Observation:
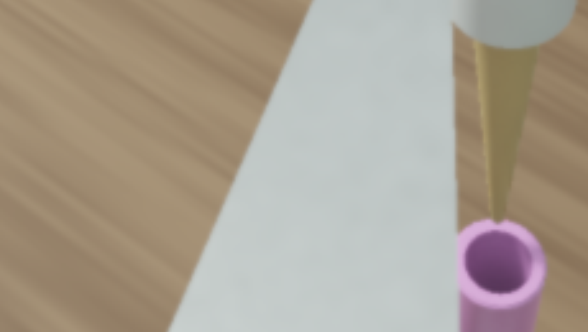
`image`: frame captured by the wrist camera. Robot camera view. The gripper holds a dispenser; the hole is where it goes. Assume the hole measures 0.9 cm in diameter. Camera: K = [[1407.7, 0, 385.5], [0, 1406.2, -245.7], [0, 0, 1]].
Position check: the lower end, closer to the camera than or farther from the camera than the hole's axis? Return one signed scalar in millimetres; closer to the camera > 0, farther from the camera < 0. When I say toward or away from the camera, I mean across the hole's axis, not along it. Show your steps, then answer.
Lower end at (497, 218), hole at (498, 261)
Gap along the axis ≈ 3.8 mm
Pushed straight in, it lands at (495, 233)
Its miss has a component of 26.6 px farther from the camera
Scale that way ≈ 6.96 px/mm
Offset = 26.6 / 6.96 = 3.8 mm
=> -3.8
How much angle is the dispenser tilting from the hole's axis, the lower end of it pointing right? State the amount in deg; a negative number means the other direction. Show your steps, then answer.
Lower end at (497, 218)
30 mm back along its center line: (505, 79)
If it were straight, that would be at (519, 77)
The difference has a component of 14.3 px left
At about 8.73 px/mm, that's 14.3 / 8.73 = 1.6 mm
Its rear end leans asin(1.6 / 30) = 3° that way, so its lower end points right
=> +3
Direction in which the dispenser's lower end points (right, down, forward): [0.02, 0.75, 0.66]
